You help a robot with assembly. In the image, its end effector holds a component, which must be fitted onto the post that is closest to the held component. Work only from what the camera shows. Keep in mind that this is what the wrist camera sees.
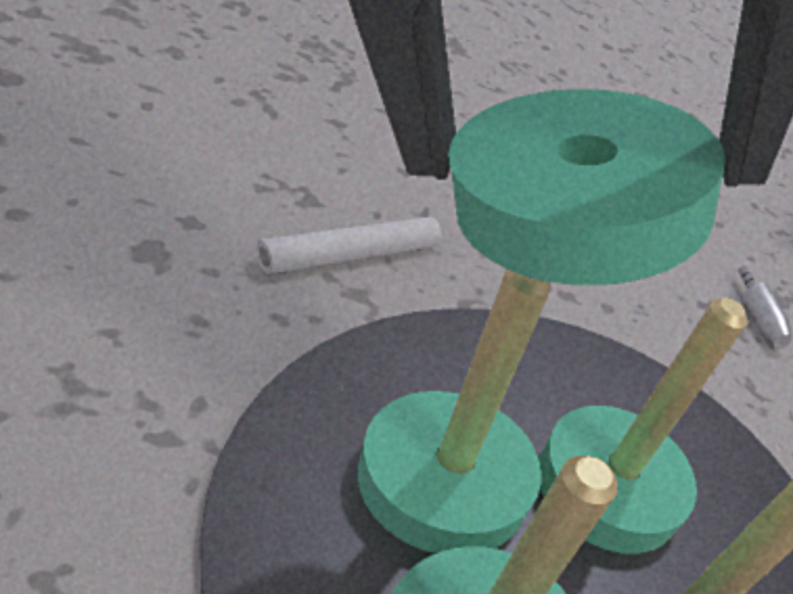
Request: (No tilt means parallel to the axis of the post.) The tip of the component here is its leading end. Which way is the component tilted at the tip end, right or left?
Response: Right

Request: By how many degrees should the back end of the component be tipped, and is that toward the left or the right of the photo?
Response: 20°, toward the right.

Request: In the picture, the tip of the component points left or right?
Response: right

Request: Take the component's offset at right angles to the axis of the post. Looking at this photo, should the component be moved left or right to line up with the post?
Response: It should be moved left.

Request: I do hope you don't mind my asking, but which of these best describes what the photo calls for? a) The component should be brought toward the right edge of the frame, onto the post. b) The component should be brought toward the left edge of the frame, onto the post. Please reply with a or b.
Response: b

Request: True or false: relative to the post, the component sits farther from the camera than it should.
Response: False

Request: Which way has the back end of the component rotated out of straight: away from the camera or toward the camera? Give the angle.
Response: Toward the camera, 6°

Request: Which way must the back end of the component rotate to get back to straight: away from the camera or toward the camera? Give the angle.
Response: Away from the camera, 6°

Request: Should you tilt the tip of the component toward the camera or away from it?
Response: toward
